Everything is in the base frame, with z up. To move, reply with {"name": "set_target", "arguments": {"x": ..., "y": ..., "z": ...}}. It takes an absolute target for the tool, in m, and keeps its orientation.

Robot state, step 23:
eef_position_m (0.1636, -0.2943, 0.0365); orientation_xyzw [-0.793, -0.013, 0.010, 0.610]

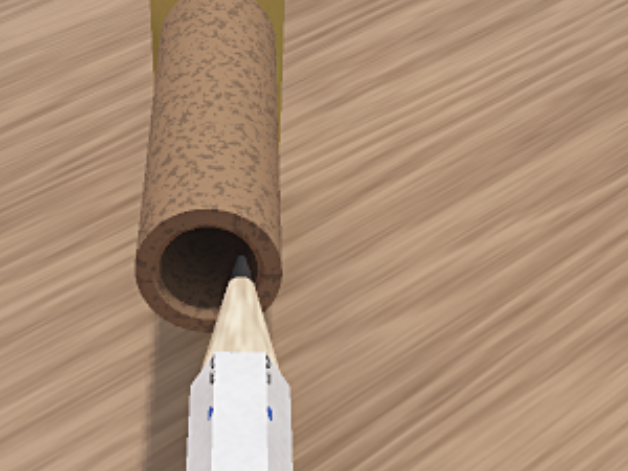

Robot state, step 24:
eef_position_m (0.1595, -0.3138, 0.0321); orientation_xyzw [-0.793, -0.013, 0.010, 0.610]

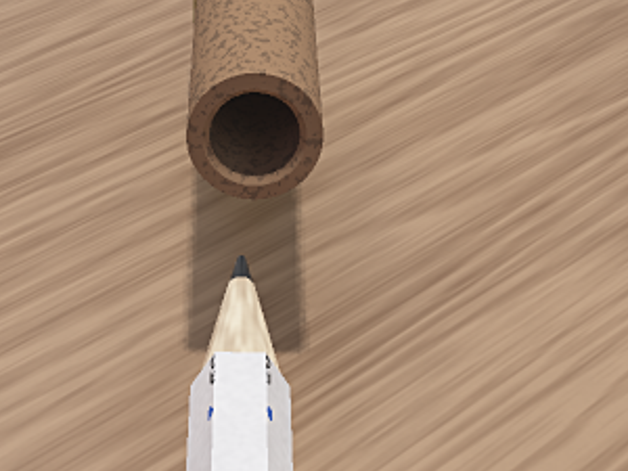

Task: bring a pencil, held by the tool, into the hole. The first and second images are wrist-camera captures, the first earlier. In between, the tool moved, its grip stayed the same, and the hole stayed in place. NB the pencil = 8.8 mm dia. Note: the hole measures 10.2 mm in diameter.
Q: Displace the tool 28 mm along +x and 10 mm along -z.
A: {"name": "set_target", "arguments": {"x": 0.1875, "y": -0.3138, "z": 0.0221}}
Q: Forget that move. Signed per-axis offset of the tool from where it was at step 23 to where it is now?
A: (-0.0041, -0.0195, -0.0044)
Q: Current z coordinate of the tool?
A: 0.0321
